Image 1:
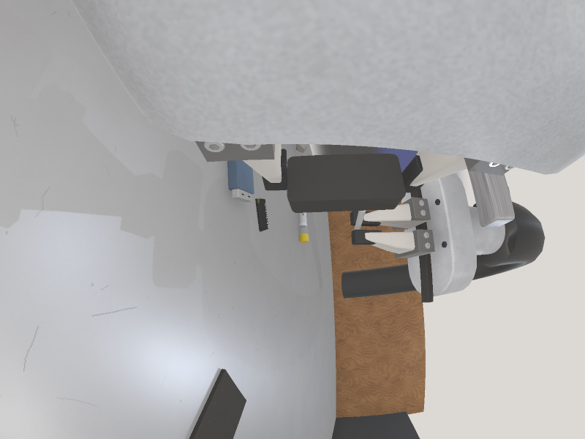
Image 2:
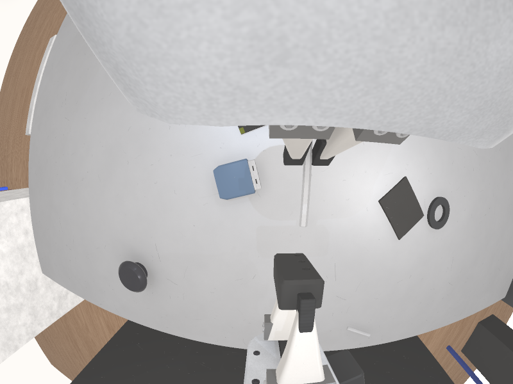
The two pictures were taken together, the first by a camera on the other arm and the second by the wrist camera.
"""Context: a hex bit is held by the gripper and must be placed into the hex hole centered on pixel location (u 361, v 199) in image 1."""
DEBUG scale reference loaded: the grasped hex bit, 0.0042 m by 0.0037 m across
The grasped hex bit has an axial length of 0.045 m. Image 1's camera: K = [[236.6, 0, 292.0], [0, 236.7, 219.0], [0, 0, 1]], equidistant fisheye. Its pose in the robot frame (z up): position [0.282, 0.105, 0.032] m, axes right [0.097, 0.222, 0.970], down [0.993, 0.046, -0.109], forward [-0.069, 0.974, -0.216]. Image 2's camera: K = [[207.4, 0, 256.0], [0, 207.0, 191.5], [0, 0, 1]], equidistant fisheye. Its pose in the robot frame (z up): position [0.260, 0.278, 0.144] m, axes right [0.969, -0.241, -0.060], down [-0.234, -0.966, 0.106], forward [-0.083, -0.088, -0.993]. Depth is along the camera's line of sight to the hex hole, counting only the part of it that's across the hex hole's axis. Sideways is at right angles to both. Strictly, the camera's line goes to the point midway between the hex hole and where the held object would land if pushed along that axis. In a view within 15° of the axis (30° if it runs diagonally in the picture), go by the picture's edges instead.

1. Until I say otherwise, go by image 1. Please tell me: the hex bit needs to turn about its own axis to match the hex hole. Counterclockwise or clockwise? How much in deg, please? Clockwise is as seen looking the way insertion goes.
Can't tell exactly from this view: probably between 37 deg clockwise and 7 deg clockwise. A closer look or another angle would help.
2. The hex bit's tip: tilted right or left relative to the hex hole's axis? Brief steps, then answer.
Tip at x=362, y=208
30 mm back along its center line: x=358, y=225
If it were straight, that would be at x=356, y=223
The difference has a component of 2.8 px right
At about 1.4 px/mm, that's 2.8 / 1.4 = 2.0 mm
Its tail end leans asin(2.0 / 30) = 4° that way, so its tip points left
=> left
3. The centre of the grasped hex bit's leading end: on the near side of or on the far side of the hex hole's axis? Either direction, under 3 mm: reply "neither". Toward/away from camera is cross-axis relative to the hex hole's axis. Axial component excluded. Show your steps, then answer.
Image 1: tip at x=362, y=208, hex hole at x=361, y=199
Image 2: tip at x=303, y=226, hex hole at x=306, y=268
Let g be the gap along the axis, d the offset away from image 1's camera, and s the offset to the right in image 1
s ≈ 2.9 mm
In image 1 it looks 4.8 mm out along the axis: 0.41 g - 0.91 d + 0.03 s = 4.8
In image 2 it looks 21.3 mm out along the axis: 0.94 g - 0.22 d - 0.26 s = 21.3
Solving: g = 24.9 mm, d = 6.0 mm
=> far side
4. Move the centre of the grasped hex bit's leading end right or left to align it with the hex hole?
left
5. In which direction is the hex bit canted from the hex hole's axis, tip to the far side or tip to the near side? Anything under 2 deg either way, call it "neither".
neither
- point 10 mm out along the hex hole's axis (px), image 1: x=358, y=206
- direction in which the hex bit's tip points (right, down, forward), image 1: [-0.17, -0.35, -0.92]
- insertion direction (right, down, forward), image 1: [-0.12, -0.30, -0.95]
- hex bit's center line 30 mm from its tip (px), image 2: x=307, y=166
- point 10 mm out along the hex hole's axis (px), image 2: x=307, y=251
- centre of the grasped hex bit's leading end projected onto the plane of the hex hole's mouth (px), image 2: x=300, y=272
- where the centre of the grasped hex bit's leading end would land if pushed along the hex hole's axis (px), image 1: x=370, y=191
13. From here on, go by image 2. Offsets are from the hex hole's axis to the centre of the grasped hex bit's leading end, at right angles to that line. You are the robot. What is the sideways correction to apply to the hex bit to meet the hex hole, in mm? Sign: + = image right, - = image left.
+2.8 mm
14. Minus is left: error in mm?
-2.8 mm
